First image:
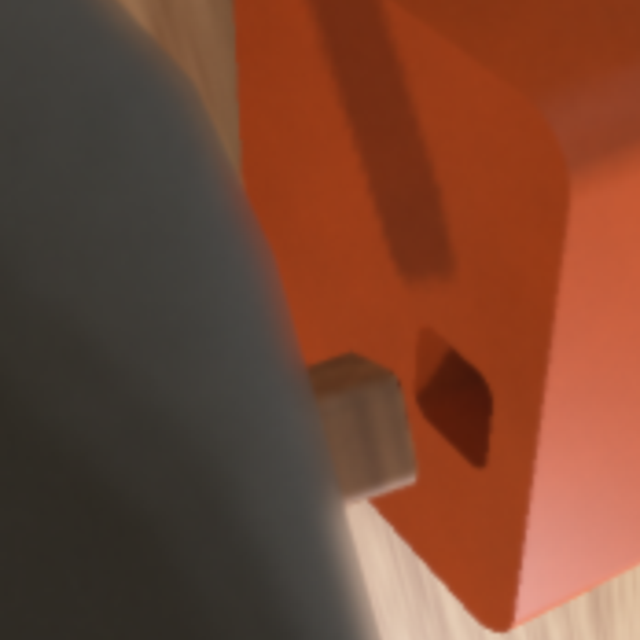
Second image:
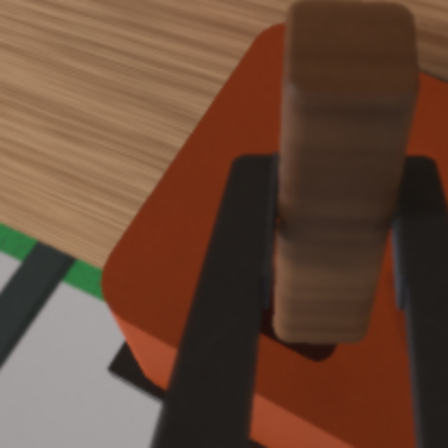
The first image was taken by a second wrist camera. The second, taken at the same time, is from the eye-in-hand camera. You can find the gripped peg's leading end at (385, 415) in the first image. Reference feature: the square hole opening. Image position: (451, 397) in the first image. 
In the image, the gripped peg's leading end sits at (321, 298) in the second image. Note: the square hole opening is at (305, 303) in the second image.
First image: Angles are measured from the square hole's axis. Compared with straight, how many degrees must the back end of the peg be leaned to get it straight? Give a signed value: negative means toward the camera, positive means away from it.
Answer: -4°
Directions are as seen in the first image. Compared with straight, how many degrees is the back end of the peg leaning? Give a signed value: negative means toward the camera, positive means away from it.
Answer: +4°
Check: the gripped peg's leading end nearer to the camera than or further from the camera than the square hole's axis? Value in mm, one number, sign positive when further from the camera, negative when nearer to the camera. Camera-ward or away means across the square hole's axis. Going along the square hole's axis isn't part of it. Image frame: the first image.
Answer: -3.3
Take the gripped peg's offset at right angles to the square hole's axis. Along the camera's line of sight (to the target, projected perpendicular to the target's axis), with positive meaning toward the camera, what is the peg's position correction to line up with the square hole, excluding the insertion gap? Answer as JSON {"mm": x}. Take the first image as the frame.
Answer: {"mm": -3.3}
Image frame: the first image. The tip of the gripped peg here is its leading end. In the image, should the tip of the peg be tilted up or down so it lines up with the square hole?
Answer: up
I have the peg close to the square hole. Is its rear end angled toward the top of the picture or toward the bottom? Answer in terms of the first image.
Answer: Top
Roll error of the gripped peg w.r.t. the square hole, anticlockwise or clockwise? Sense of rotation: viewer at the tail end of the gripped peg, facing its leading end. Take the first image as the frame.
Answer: anticlockwise
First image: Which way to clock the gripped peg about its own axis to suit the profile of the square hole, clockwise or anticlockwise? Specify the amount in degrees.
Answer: clockwise, 26 degrees
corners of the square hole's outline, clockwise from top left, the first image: (418, 314), (495, 386), (485, 479), (413, 406)
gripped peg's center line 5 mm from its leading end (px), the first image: (344, 429)
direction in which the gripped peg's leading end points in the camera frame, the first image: [0.92, -0.31, 0.22]
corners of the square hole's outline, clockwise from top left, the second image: (287, 243), (367, 283), (326, 368), (242, 324)
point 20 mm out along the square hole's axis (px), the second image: (304, 254)
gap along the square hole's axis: 9.8 mm
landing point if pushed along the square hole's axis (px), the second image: (321, 320)
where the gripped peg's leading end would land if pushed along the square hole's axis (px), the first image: (460, 381)
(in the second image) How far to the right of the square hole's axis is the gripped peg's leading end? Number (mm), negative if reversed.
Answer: +2.3
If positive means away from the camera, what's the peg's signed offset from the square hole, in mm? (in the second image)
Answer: -2.7 mm
